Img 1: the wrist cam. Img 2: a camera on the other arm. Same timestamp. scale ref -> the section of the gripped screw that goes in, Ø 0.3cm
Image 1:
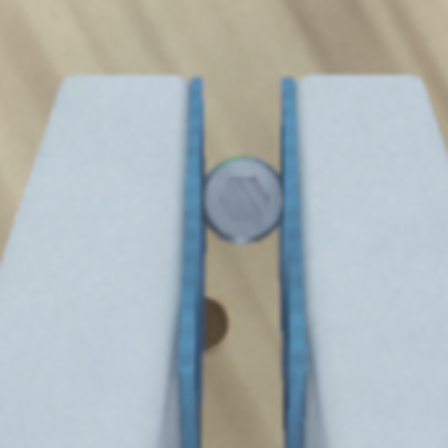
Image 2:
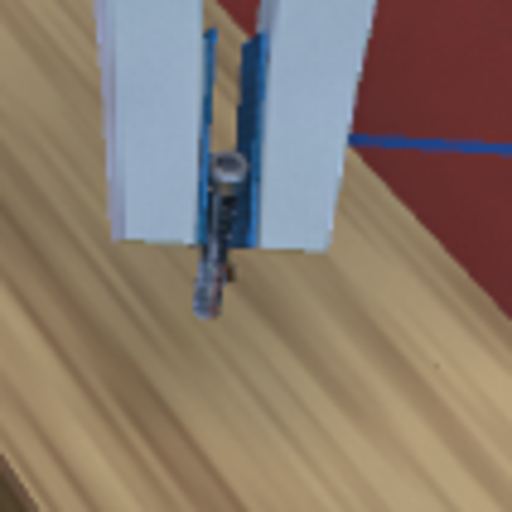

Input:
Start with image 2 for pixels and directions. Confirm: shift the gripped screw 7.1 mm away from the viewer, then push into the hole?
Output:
Not yet. Tilt the gripped screw's tail end 2.9 deg to the right, pivoting on its tip. Then make that move, and slide it straight in.
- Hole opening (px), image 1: (202, 323)
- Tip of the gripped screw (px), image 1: (229, 220)
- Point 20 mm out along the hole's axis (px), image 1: (189, 329)
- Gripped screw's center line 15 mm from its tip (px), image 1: (238, 206)
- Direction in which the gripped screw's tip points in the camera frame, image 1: [-0.04, 0.06, 1.00]
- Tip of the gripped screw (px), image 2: (205, 310)
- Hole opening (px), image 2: (218, 270)
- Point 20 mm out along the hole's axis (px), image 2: (248, 134)
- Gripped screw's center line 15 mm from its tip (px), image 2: (221, 209)
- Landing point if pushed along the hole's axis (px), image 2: (205, 314)
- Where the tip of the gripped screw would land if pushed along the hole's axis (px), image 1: (229, 221)
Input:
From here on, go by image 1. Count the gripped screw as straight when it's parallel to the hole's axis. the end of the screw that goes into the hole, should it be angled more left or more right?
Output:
right
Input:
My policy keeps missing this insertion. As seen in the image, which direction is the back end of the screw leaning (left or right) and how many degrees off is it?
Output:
Right, 2.9 degrees
